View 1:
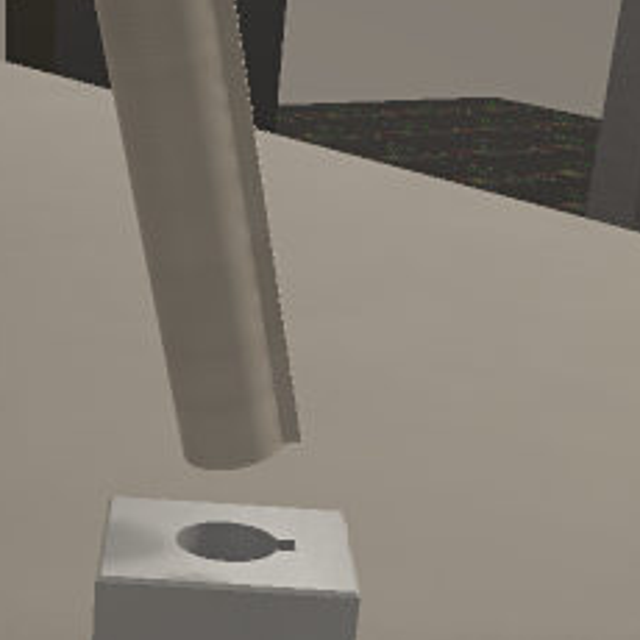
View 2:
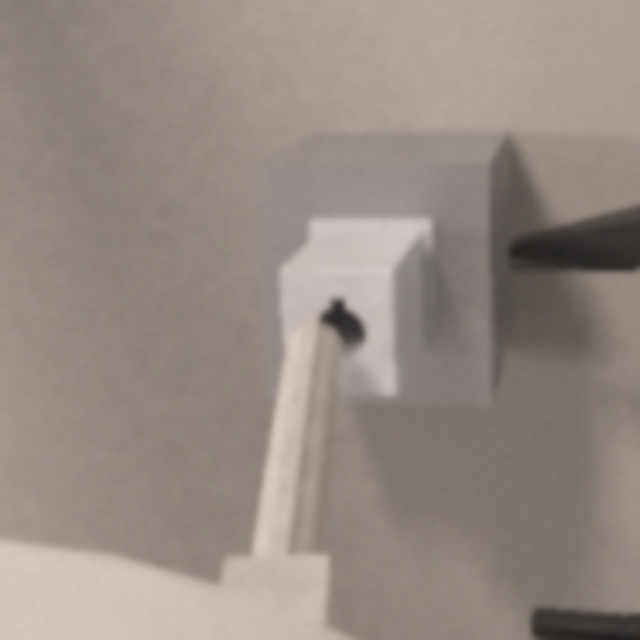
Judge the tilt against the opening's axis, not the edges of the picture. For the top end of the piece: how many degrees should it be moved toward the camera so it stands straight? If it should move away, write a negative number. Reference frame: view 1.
-8°
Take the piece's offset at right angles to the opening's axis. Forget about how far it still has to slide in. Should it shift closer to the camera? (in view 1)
Yes
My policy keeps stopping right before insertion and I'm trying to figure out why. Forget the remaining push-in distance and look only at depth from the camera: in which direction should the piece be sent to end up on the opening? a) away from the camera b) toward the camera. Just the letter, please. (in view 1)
b
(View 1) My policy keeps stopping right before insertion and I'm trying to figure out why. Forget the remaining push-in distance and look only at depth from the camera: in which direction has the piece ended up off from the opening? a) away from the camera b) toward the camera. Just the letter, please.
a
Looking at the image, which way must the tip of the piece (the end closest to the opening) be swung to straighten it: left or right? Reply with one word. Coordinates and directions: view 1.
left
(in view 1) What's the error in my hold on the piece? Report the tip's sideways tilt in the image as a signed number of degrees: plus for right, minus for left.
13°
